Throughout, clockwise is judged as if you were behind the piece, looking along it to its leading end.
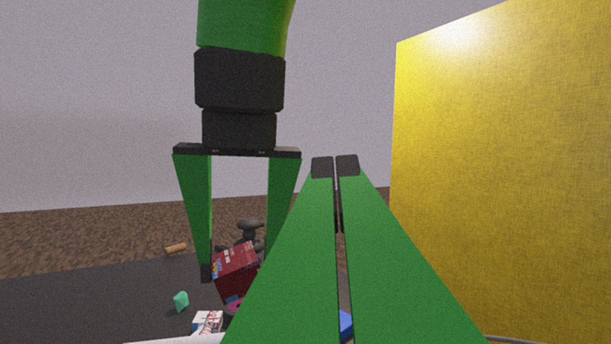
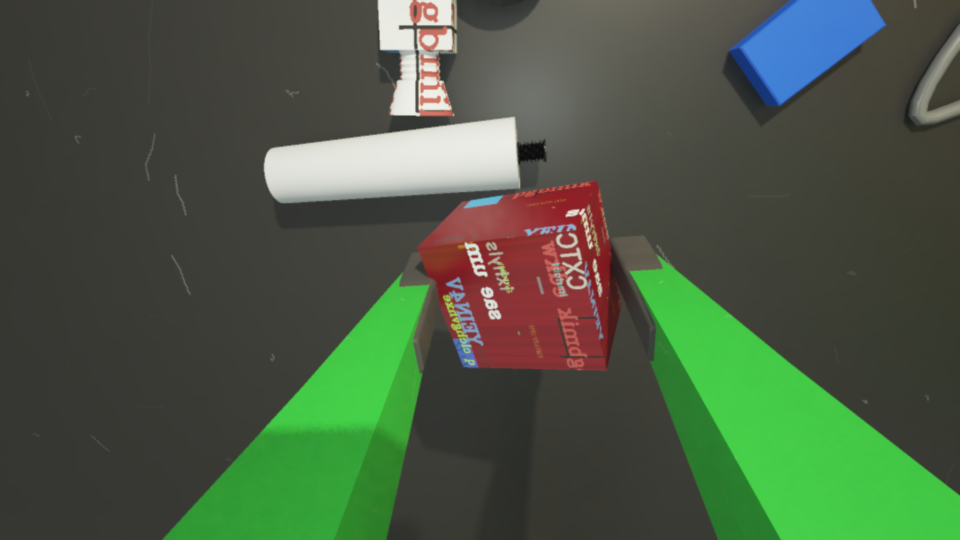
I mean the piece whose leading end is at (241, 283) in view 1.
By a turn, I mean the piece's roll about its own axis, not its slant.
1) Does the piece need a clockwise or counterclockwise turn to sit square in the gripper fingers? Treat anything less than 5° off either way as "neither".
counterclockwise
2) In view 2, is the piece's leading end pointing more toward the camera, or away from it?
away
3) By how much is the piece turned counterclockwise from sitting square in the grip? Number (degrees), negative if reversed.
-19
